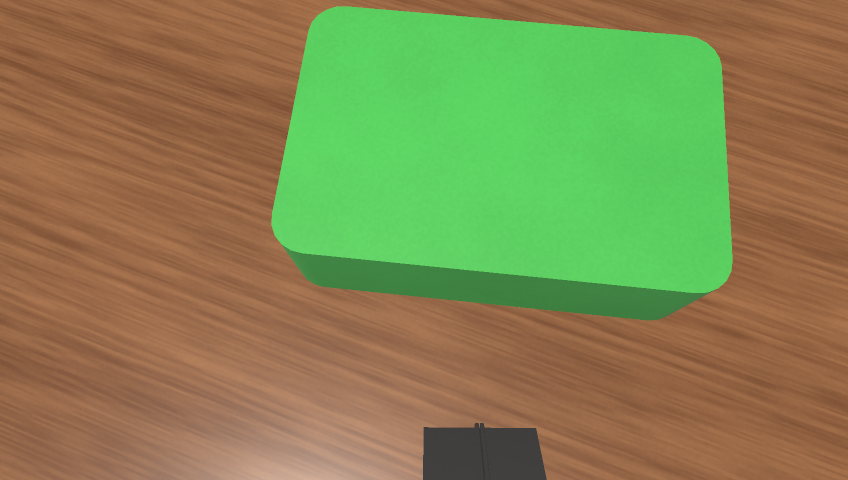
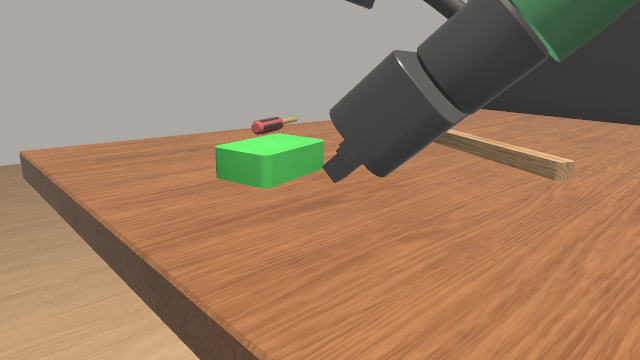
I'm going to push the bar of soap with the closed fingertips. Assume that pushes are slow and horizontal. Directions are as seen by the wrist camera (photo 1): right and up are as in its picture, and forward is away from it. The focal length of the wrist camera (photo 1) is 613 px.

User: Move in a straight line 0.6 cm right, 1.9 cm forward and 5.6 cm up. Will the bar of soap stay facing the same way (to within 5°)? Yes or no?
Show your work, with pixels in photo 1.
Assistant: The push goes from (477, 454) to (495, 181).
In photo 1, it goes mostly up.
The center of mass is at (498, 165). Projected to the push's height, it's at (497, 172).
The push's line passes through the center of mass.
Pushing up, through the center of mass, slides it with almost no turn.
Answer: Yes
